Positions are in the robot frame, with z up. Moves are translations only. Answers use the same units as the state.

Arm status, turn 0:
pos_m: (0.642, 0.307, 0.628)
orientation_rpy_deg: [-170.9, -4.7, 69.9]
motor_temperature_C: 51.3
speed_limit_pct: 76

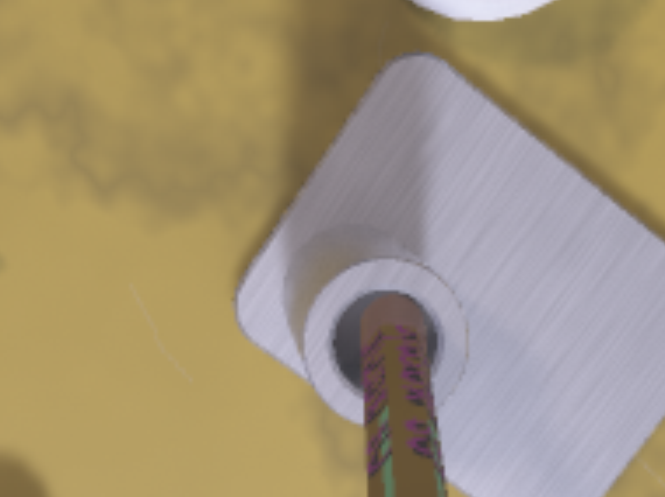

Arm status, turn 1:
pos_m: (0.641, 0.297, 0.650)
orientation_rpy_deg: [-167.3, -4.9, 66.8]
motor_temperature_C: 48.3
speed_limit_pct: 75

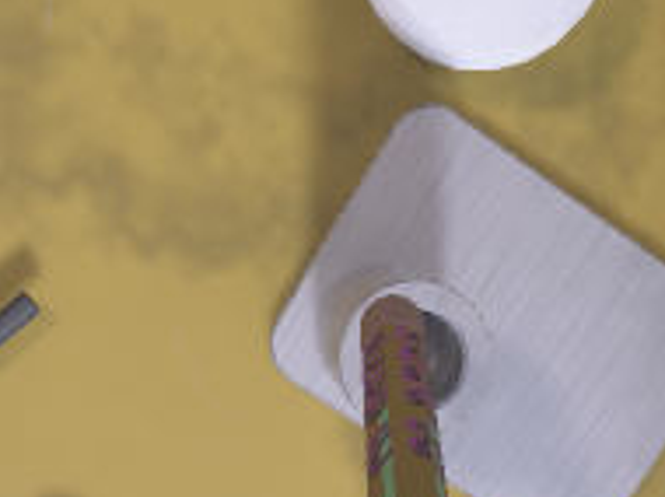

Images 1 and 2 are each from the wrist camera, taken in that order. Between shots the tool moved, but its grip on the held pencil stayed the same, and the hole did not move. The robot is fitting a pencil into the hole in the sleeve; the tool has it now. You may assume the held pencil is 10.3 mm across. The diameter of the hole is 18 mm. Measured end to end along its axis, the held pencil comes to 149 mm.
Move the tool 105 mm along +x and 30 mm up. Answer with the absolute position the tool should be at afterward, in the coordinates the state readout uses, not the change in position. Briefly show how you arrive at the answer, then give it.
Now at (0.641, 0.297, 0.650)
Move by (0.105, 0.000, 0.030)
x: 0.641 + 0.105 = 0.746
y: 0.297 + 0.000 = 0.297
z: 0.650 + 0.030 = 0.680
=> (0.746, 0.297, 0.680)
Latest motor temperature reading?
48.3 C
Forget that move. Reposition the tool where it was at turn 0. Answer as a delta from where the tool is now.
(0.001, 0.010, -0.022)
